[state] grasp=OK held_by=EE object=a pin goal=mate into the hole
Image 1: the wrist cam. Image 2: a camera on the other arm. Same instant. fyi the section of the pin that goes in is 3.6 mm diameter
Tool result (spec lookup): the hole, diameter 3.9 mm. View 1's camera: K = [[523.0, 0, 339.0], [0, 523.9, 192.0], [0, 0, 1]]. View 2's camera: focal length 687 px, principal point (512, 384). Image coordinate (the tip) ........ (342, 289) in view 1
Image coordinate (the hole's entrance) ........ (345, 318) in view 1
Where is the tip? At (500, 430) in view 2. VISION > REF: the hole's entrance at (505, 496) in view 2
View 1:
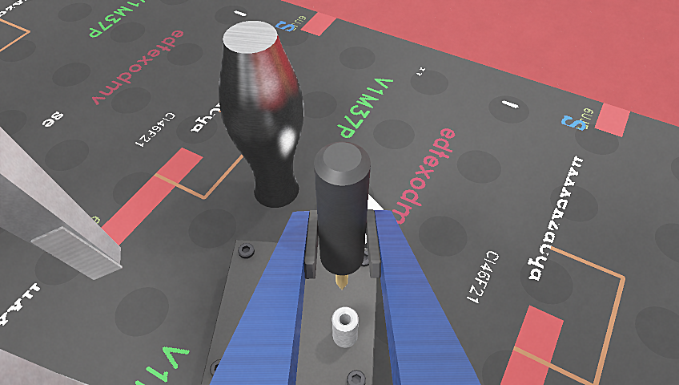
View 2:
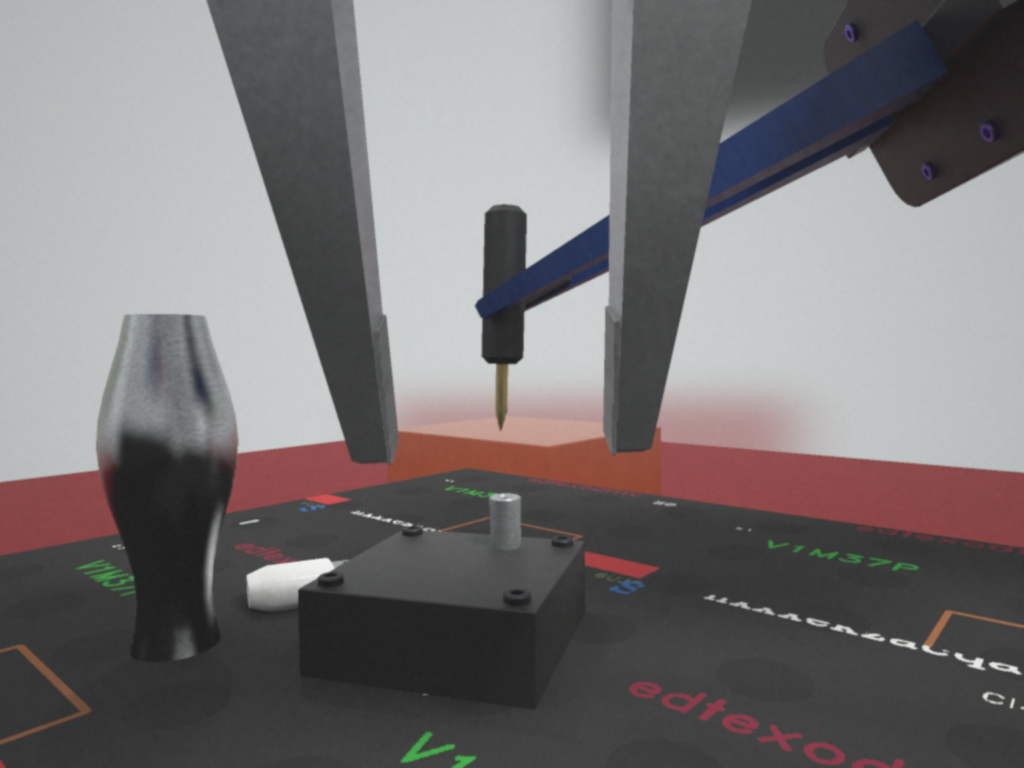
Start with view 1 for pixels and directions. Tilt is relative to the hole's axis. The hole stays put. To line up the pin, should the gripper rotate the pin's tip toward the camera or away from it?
Rotate the tip 2° toward the camera.

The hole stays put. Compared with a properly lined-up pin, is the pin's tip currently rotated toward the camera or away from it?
The tip is rotated 2° away from the camera.

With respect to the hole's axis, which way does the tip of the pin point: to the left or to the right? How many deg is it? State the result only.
0°

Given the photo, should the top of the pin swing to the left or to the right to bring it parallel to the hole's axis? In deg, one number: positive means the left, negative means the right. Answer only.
0

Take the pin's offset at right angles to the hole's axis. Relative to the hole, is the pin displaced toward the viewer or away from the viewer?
Away from the viewer

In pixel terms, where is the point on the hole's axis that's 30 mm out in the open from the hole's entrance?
(344, 273)

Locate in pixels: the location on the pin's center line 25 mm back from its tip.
(342, 248)

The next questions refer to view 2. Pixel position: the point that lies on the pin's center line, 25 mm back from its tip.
(502, 342)

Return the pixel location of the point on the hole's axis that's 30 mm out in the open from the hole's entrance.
(503, 391)

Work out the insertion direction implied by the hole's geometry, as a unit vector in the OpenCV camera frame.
[0.01, 1.00, 0.04]

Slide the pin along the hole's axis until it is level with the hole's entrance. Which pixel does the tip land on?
(501, 496)

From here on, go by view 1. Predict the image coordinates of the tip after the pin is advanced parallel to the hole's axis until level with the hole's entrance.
(342, 316)

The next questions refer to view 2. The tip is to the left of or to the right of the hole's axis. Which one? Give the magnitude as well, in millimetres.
1 mm left
